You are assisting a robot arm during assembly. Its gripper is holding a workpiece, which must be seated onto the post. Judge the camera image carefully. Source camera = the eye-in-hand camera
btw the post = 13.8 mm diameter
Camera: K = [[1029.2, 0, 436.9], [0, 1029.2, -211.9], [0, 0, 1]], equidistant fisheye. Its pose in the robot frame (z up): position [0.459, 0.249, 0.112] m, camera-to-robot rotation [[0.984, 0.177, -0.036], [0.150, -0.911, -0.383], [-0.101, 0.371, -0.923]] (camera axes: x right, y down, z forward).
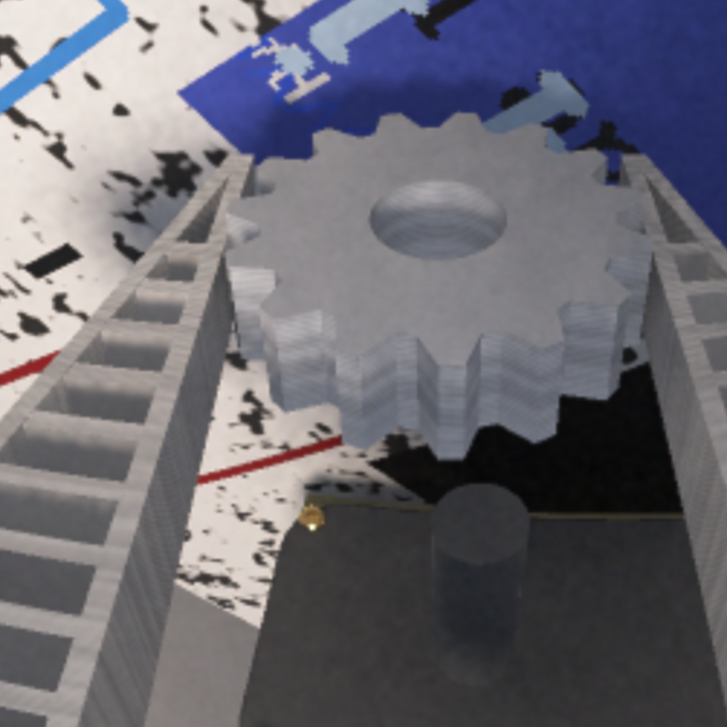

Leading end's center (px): [438, 310]
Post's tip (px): [480, 522]
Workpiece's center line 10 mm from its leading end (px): [438, 240]
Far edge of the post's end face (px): [480, 483]
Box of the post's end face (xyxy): [430, 483, 529, 564]
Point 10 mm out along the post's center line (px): [481, 490]
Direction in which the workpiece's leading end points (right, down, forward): [0.00, 0.98, 0.22]
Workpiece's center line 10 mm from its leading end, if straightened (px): [437, 250]
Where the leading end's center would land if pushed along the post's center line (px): [442, 509]

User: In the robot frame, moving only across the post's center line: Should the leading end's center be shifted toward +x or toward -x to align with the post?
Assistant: +x

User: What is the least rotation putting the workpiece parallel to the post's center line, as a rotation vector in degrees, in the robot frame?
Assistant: [9, 2, 0]

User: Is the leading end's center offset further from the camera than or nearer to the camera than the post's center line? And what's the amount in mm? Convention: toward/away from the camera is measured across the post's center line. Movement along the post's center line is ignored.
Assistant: 2.3 mm further

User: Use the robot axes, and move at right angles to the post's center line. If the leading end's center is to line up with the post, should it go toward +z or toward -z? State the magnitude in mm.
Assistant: 1.8 mm +z

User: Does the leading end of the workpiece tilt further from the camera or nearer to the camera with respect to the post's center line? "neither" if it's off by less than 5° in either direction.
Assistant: Nearer

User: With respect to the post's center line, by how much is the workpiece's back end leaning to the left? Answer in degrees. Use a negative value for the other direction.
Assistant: 0

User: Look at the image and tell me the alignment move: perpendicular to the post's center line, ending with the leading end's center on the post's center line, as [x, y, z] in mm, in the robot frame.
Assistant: [5.4, 0.9, 1.8]
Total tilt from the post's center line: 9°
